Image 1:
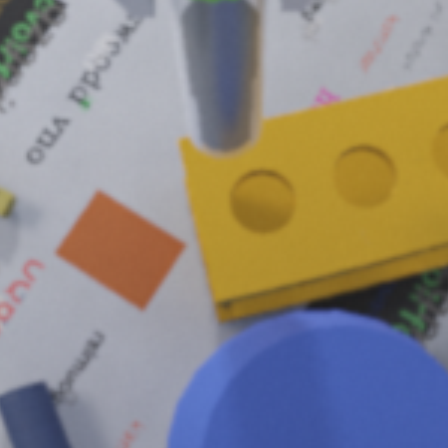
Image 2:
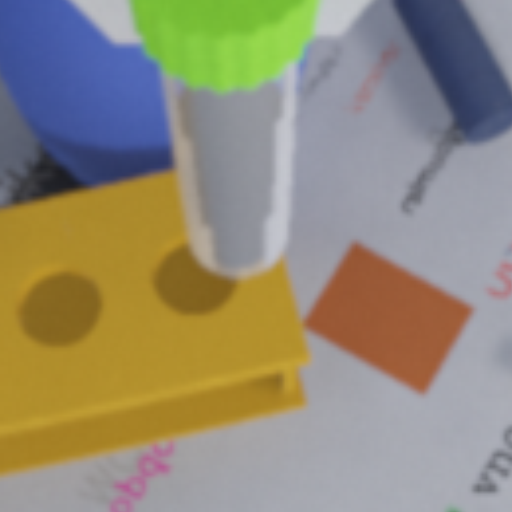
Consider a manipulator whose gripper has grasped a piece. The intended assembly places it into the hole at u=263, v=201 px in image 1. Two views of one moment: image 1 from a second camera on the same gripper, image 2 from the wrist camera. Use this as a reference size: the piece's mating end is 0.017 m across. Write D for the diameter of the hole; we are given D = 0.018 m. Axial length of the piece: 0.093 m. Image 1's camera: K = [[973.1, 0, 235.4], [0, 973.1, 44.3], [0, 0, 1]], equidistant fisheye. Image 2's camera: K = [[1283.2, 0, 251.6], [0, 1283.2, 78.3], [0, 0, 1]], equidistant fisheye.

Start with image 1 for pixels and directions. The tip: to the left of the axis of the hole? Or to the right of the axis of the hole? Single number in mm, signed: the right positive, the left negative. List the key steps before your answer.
Tip at (224, 124), hole at (263, 201)
Gap along the axis ≈ 43.9 mm
Pushed straight in, it lands at (225, 176)
Its miss has a component of 37.6 px to the left
Scale that way ≈ 3.71 px/mm
Offset = 37.6 / 3.71 = 10.1 mm
Final answer: -10.1
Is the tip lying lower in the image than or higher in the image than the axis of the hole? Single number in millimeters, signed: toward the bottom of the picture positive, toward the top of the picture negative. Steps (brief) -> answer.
Tip at (224, 124), hole at (263, 201)
Gap along the axis ≈ 43.9 mm
Pushed straight in, it lands at (225, 176)
Its miss has a component of 24.8 px toward the top of the picture
Scale that way ≈ 3.57 px/mm
Offset = 24.8 / 3.57 = 6.9 mm
Final answer: -6.9
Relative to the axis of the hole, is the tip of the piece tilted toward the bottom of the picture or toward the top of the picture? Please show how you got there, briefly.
Tip at (224, 124)
50 mm back along its center line: (219, 27)
If it were straight, that would be at (223, 36)
The difference has a component of 8.1 px toward the top of the picture
At about 5.05 px/mm, that's 8.1 / 5.05 = 1.6 mm
Its back end leans asin(1.6 / 50) = 2° that way, so its tip points toward the bottom of the picture
Final answer: Down
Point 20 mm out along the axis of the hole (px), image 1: (265, 181)
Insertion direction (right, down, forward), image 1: [-0.01, 0.40, 0.92]
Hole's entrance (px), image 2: (195, 273)
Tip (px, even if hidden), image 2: (237, 231)
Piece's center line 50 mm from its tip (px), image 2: (231, 114)
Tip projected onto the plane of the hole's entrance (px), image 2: (244, 306)
